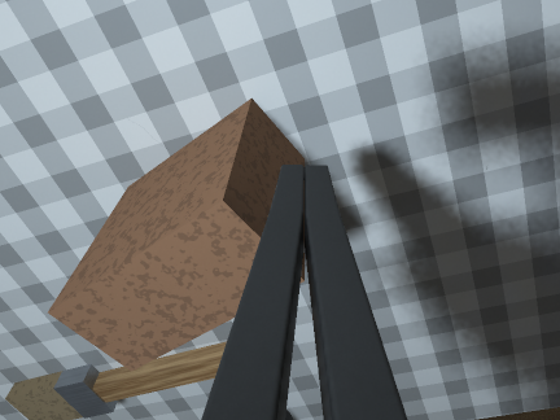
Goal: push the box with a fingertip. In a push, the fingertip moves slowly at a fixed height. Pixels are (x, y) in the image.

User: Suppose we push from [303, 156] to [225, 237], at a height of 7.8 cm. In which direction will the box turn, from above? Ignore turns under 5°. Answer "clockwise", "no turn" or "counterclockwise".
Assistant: no turn
